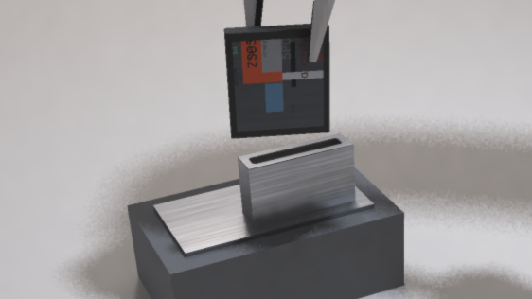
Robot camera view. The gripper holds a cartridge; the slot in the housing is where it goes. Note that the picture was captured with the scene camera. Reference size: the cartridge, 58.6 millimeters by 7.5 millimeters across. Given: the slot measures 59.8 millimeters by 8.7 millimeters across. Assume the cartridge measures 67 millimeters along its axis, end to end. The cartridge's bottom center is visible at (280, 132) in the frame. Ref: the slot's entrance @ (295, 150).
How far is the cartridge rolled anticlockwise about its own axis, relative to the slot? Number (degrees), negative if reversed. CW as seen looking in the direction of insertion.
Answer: -17.7

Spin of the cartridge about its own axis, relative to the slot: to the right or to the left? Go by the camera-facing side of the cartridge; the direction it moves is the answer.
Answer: Left

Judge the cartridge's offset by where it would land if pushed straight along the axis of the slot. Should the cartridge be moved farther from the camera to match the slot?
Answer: Yes

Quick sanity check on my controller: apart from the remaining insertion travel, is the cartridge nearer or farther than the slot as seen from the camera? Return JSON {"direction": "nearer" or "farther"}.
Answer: {"direction": "nearer"}

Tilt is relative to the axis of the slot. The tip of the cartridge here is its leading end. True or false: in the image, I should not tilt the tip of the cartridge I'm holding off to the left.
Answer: True

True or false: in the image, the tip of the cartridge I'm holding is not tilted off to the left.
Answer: False

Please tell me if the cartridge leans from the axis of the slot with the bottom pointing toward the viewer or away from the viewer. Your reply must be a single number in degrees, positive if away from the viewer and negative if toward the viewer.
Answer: 5.1

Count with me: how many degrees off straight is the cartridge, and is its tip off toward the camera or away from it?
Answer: 5.1 degrees, away from the camera.

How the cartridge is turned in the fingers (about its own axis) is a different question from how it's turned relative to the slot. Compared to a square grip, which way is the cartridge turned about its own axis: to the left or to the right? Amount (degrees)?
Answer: 29.1 degrees right

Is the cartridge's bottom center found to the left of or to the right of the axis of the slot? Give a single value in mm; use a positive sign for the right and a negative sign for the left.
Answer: -8.7

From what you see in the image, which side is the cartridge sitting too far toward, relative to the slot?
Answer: The left

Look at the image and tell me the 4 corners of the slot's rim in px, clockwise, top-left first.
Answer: (248, 158), (336, 137), (342, 143), (253, 164)

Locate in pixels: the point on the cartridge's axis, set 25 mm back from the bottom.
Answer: (279, 95)

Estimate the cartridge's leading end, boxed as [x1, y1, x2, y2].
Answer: [230, 126, 330, 139]

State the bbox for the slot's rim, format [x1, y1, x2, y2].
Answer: [248, 137, 342, 164]

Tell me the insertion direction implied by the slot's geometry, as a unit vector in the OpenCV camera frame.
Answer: [0.05, 0.85, 0.52]

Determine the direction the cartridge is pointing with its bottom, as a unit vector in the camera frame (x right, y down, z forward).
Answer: [0.01, 0.81, 0.59]

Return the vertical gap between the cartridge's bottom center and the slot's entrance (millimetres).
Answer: 23.0

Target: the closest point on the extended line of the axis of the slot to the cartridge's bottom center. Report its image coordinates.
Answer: (293, 116)

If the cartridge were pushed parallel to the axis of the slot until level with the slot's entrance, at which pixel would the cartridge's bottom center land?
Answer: (282, 167)

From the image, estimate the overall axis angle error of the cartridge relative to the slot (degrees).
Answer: 5.4
